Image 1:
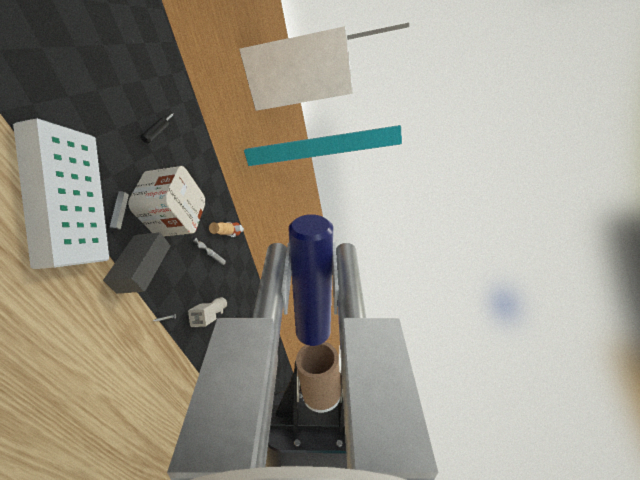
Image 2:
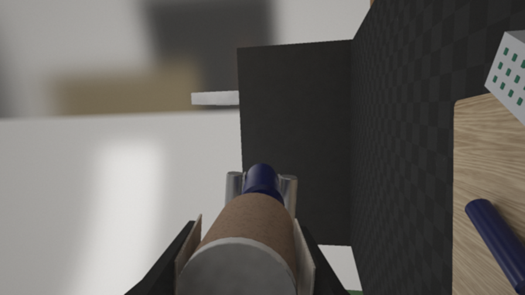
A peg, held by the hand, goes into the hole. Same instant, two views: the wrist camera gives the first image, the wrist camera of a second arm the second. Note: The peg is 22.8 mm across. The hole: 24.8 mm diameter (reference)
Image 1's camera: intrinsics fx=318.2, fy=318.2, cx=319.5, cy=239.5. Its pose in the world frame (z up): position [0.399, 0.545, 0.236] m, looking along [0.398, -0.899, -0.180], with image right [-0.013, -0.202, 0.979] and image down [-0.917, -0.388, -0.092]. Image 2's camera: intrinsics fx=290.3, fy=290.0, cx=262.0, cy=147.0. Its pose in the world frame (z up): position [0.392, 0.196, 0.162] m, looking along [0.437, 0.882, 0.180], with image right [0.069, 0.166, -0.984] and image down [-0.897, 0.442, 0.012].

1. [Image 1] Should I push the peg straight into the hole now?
No. Tilt the peg's rear end 4° left and 3° away from the camera, pivoting on its leading end. Then guide it straight in.
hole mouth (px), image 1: [317, 358]
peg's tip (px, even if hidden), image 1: [313, 332]
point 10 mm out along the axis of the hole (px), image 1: [315, 349]
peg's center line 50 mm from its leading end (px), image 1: [311, 277]
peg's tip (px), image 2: [261, 208]
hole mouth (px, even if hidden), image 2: [254, 230]
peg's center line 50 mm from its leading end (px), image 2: [261, 187]
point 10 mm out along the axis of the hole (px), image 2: [257, 221]
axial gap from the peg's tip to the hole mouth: 27.3 mm
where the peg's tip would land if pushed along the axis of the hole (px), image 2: [255, 231]
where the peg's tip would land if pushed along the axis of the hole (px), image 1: [316, 358]

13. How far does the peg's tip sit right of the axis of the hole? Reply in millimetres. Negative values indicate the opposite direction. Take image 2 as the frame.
0.3

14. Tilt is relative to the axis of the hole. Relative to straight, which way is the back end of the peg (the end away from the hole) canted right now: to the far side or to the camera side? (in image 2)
Far side

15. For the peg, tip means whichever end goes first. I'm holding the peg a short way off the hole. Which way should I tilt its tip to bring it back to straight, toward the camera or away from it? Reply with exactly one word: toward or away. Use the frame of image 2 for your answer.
away
